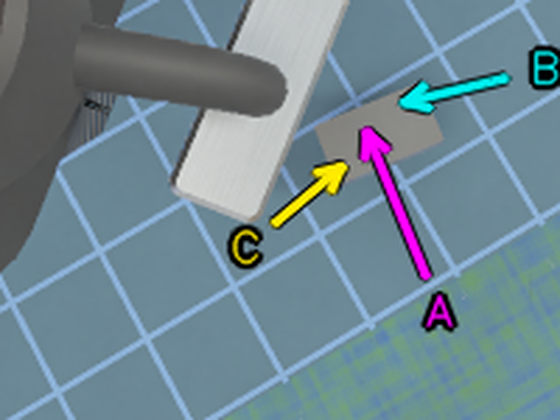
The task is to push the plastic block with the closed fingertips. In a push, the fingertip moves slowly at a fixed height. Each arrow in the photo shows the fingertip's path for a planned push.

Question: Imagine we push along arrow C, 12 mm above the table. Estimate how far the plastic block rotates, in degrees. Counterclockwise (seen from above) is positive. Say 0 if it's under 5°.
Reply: 0
